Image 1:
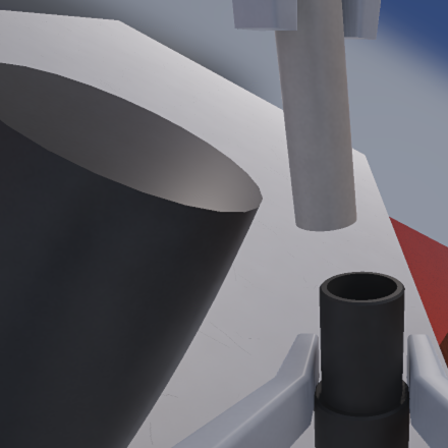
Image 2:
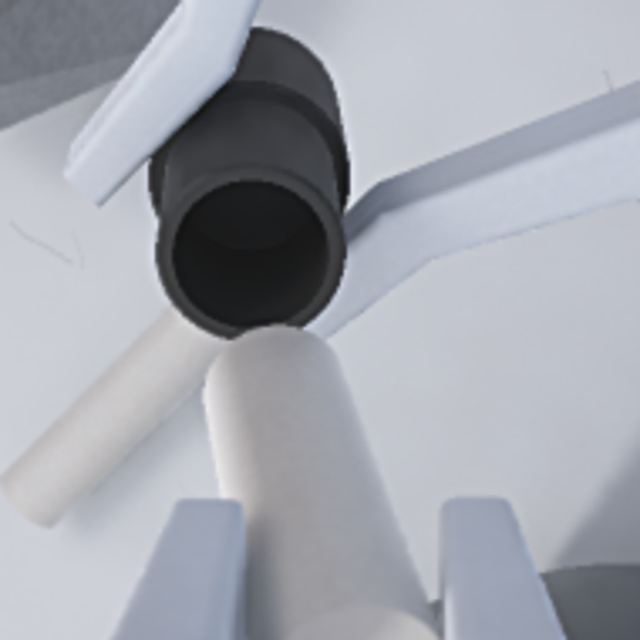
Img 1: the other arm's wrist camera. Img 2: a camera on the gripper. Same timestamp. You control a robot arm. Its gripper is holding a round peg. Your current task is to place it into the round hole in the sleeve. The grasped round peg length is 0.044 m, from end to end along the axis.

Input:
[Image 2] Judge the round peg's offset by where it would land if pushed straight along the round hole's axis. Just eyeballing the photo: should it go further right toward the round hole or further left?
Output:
It should go further left.

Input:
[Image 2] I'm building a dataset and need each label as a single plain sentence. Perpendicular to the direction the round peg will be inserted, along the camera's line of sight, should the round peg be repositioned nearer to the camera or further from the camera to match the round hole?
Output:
It should be repositioned nearer to the camera.

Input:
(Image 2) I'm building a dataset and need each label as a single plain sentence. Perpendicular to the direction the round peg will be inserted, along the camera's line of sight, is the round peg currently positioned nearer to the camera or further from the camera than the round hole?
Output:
It is positioned further from the camera.

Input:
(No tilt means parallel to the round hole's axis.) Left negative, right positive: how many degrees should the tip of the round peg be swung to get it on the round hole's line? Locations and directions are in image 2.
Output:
4.9°
